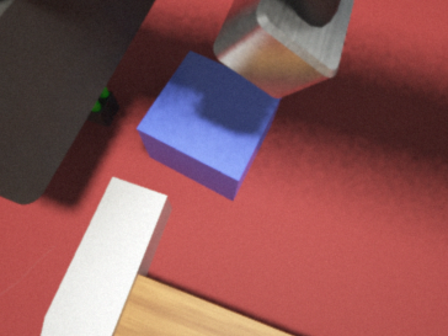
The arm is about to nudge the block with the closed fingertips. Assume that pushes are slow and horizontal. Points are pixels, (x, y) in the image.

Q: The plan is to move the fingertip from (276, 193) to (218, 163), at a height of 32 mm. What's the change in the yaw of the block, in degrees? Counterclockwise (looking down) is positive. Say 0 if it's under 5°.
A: -26
